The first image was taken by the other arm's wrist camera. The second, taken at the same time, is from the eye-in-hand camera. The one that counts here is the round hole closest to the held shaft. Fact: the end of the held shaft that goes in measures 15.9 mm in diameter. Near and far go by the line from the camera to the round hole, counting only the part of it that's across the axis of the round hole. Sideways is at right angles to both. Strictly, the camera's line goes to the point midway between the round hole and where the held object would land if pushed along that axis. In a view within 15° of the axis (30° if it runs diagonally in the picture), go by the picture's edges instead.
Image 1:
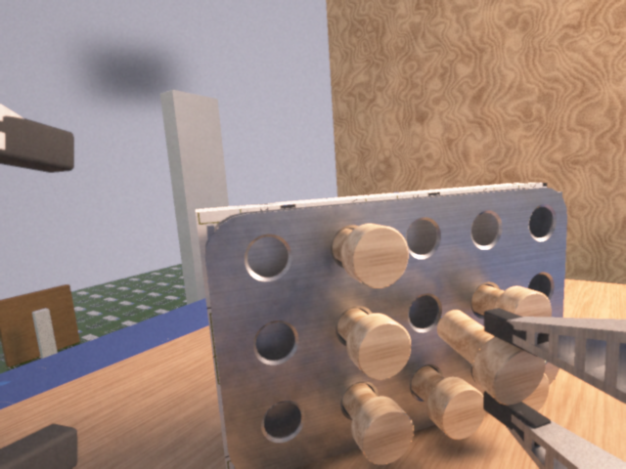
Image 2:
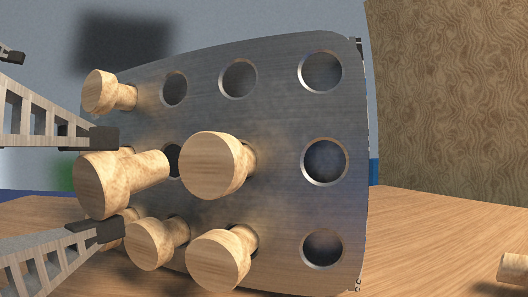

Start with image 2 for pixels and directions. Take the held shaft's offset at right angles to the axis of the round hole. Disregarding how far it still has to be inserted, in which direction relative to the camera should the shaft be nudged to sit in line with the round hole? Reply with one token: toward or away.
away

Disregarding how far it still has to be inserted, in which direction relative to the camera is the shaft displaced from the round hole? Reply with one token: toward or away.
toward

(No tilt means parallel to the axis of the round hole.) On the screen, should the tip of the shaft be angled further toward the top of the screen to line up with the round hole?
No

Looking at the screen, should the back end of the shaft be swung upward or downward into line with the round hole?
upward

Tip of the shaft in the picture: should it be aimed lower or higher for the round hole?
lower

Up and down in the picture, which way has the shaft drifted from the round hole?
Down

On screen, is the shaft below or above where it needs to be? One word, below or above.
below

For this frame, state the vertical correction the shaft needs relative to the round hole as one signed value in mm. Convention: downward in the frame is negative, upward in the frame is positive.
+2 mm
